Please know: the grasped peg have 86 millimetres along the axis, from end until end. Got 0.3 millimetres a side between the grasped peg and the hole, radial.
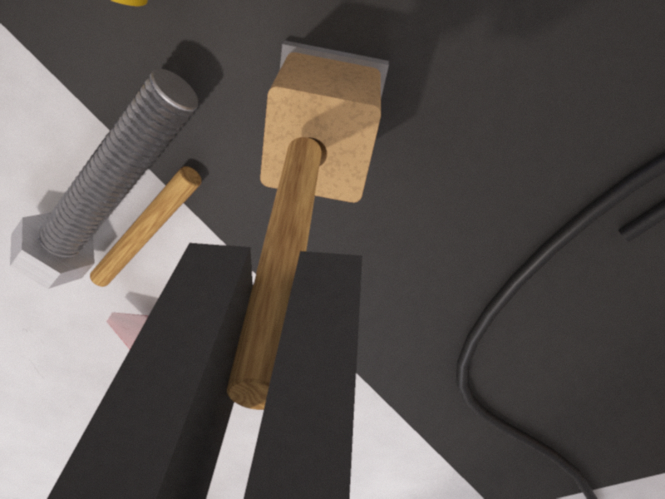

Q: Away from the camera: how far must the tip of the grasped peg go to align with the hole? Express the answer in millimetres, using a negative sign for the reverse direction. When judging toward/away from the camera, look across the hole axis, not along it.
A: 4

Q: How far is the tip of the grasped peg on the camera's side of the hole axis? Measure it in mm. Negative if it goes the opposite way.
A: 4

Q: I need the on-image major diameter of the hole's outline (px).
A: 34

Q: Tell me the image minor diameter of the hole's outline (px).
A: 31

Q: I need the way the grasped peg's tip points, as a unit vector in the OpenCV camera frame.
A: [0.07, -0.68, 0.73]

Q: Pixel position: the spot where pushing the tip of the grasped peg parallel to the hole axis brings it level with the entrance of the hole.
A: [307, 141]

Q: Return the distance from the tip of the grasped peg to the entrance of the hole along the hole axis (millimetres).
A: 7

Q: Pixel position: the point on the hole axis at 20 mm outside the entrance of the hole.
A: [302, 183]

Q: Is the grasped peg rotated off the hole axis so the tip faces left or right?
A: left

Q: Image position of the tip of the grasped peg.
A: [304, 151]

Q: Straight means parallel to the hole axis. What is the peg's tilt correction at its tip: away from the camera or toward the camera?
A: The tip needs 5.5° away from the camera.

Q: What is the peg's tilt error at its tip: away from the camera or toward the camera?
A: The tip is off by 5.5° toward the camera.

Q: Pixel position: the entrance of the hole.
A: [310, 153]

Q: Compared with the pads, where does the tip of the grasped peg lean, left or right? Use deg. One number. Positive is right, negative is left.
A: -0.9

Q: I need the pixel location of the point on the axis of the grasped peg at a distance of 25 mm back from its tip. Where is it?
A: [294, 199]

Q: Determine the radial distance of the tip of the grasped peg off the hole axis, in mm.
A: 4
